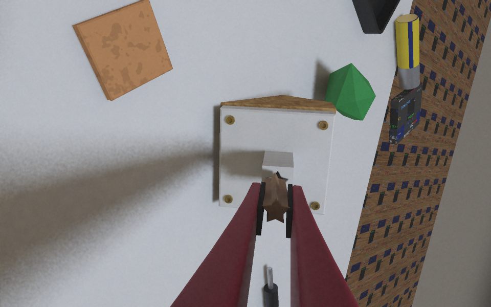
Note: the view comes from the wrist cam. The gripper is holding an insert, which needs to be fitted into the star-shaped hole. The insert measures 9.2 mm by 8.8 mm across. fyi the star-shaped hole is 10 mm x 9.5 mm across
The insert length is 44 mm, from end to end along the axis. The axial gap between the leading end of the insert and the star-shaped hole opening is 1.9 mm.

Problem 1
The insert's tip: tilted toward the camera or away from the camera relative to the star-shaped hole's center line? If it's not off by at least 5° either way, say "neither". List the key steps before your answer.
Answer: Tip at (274, 182)
30 mm back along its center line: (275, 200)
If it were straight, that would be at (271, 212)
The difference has a component of 11.6 px toward the camera
At about 2.49 px/mm, that's 11.6 / 2.49 = 4.7 mm
Its tail end leans asin(4.7 / 30) = 9° that way, so its tip points away from the camera
Answer: away

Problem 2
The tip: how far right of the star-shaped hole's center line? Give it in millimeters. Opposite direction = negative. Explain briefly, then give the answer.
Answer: Tip at (274, 182), star-shaped hole at (277, 181)
Gap along the axis ≈ 1.9 mm
Pushed straight in, it lands at (274, 180)
Its miss has a component of 2.5 px left
Scale that way ≈ 2.22 px/mm
Offset = 2.5 / 2.22 = 1.1 mm
Answer: -1.1

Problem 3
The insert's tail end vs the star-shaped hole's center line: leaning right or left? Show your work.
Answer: Tip at (274, 182)
30 mm back along its center line: (275, 200)
If it were straight, that would be at (271, 212)
The difference has a component of 2.5 px right
At about 2.73 px/mm, that's 2.5 / 2.73 = 0.9 mm
Its tail end leans asin(0.9 / 30) = 2° that way, so its tip points left
Answer: right

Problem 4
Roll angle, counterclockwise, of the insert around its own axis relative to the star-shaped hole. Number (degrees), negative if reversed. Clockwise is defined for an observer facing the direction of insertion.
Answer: 0
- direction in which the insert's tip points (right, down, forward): [0.07, -0.14, 0.99]
